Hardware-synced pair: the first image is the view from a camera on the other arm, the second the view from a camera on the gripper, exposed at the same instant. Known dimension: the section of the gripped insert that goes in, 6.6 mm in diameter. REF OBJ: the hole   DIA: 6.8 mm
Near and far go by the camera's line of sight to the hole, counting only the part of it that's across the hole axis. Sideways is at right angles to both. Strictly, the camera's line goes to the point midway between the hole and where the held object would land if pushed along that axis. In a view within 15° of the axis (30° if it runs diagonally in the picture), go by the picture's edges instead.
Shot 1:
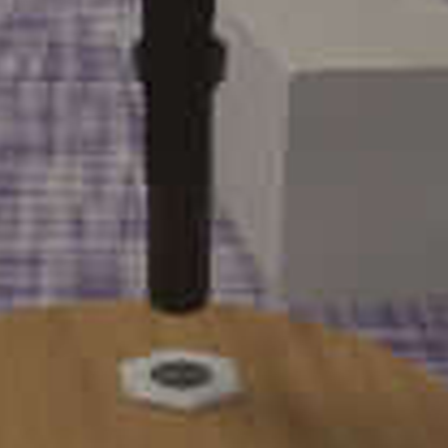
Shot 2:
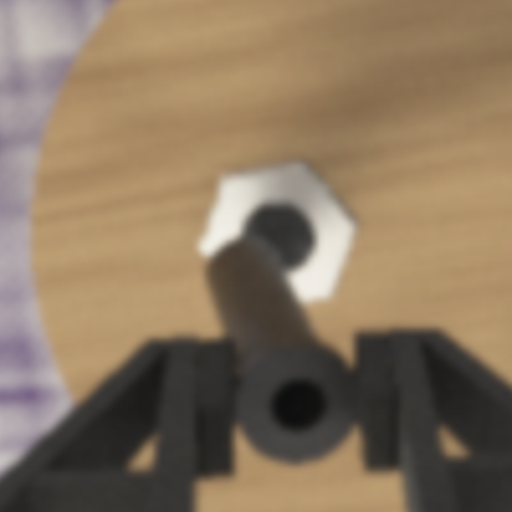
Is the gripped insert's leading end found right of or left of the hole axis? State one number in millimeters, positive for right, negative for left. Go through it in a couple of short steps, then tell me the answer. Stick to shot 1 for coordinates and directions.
Tip at [178, 295], hole at [181, 374]
Gap along the axis ≈ 8.4 mm
Pushed straight in, it lands at [176, 367]
Its miss has a component of 4.7 px left
Scale that way ≈ 9.46 px/mm
Offset = 4.7 / 9.46 = 0.5 mm
So: -0.5

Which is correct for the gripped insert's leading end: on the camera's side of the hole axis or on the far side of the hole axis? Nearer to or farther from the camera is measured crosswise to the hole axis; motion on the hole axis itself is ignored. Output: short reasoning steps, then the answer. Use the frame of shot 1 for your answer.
Shot 1: tip at [178, 295], hole at [181, 374]
Shot 2: tip at [244, 273], hole at [277, 238]
Let g be the gap along the axis, d the offset away from shot 1's camera, and s the offset to the right in shot 1
s ≈ -0.5 mm
In shot 1 it looks 8.3 mm out along the axis: 0.9 g + 0.44 d = 8.3
In shot 2 it looks -1.2 mm across the axis (right is positive): -0.88 d - 0.47 s = -1.2
Solving: g = 8.4 mm, d = 1.6 mm
So: far side

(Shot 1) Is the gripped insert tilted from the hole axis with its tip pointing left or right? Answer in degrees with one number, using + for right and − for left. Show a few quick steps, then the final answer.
Tip at [178, 295]
10 mm back along its center line: [179, 218]
If it were straight, that would be at [181, 205]
The difference has a component of 1.7 px left
At about 9.92 px/mm, that's 1.7 / 9.92 = 0.2 mm
Its tail end leans asin(0.2 / 10) = 1° that way, so its tip points right
So: 1

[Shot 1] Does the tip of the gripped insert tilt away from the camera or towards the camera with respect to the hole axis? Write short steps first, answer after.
If it were straight, the gripped insert would be seen about 66° from end-on
It's seen about 50° from end-on
Its tail end leans 66 - 50 = 16° towards the camera, so its tip points away from the camera
So: away
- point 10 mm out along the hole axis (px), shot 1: [183, 287]
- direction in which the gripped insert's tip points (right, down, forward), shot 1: [-0.03, 0.74, 0.67]
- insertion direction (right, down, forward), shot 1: [-0.04, 0.90, 0.43]
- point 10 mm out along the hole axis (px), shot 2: [260, 273]
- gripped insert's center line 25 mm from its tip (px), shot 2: [289, 382]
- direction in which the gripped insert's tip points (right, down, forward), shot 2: [-0.15, -0.30, 0.94]
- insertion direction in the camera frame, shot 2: [0.13, -0.30, 0.95]
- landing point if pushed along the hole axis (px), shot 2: [260, 244]

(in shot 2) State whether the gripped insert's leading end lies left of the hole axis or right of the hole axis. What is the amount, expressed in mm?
left, 1.1 mm

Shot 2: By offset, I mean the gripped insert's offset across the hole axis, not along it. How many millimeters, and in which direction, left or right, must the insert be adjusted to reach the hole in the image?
1.1 mm, right
